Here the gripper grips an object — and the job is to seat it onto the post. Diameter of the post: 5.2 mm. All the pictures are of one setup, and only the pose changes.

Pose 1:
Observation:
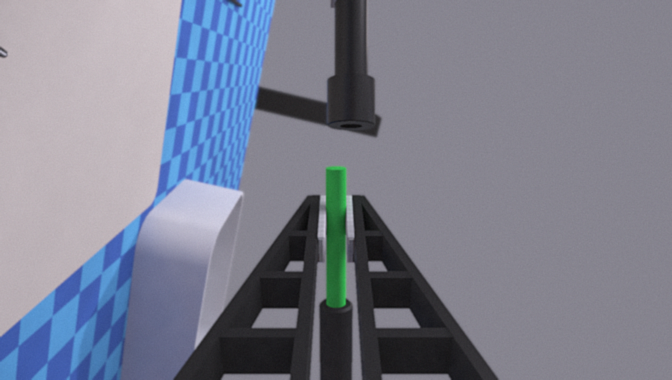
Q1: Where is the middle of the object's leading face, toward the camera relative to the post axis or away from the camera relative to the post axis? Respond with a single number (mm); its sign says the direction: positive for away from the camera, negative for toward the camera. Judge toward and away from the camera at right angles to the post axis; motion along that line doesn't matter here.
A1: 1
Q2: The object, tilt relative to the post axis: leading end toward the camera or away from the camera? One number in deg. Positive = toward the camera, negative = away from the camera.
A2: 17
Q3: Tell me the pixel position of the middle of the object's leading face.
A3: (351, 126)
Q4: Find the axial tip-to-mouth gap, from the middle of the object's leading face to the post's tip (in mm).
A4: 10 mm

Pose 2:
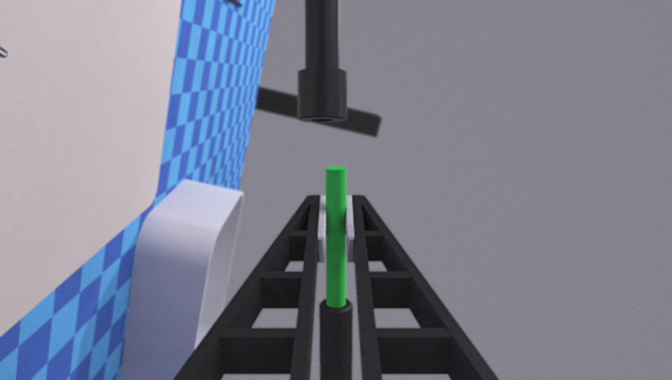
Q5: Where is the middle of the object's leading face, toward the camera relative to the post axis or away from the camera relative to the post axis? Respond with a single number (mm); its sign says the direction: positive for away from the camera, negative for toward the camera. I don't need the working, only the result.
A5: 0
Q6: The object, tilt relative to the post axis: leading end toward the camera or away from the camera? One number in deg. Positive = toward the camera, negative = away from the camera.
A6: 11
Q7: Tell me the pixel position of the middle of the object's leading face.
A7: (322, 120)
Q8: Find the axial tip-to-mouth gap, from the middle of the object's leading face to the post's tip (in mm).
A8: 12 mm

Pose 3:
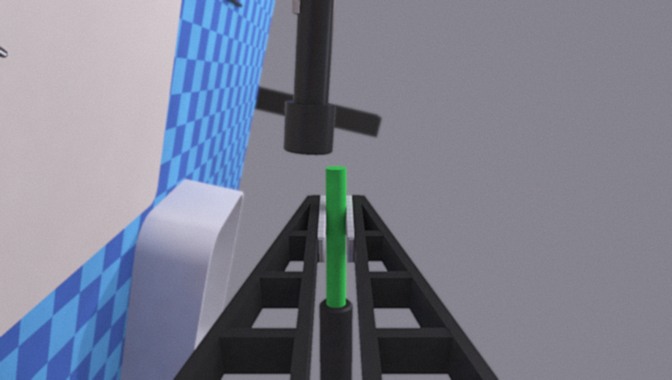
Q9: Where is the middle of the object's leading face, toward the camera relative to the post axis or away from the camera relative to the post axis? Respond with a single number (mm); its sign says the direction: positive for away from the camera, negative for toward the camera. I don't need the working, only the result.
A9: -2
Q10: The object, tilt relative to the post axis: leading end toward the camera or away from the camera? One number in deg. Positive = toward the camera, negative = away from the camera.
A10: -1
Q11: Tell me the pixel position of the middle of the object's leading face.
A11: (308, 150)
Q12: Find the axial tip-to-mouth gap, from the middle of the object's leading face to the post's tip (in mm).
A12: 5 mm

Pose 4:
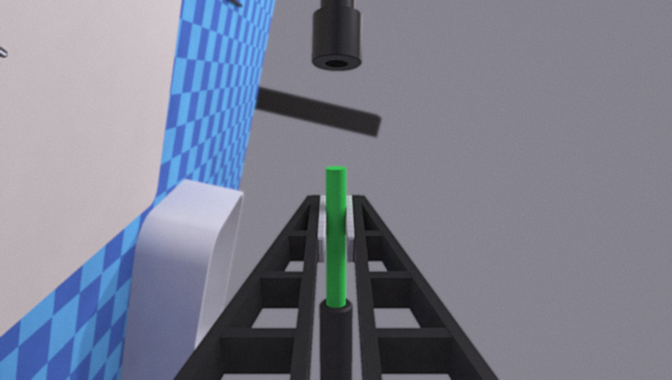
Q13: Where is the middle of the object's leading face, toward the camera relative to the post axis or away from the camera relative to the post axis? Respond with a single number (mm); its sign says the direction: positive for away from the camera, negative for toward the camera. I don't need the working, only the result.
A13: 0
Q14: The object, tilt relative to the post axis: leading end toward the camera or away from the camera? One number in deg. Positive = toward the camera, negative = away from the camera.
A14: 17
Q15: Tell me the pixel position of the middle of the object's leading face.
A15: (336, 63)
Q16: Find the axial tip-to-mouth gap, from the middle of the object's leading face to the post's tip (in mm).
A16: 25 mm

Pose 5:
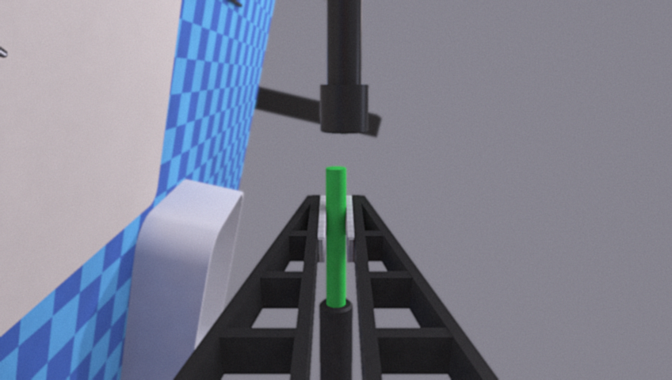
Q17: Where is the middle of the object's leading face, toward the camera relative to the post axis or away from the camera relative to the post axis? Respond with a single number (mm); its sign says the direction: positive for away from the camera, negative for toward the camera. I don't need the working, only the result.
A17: 2
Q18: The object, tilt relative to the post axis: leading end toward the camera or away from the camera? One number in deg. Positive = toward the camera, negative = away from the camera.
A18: 0
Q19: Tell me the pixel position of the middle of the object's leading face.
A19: (344, 131)
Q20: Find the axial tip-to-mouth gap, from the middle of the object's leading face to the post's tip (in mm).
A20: 9 mm
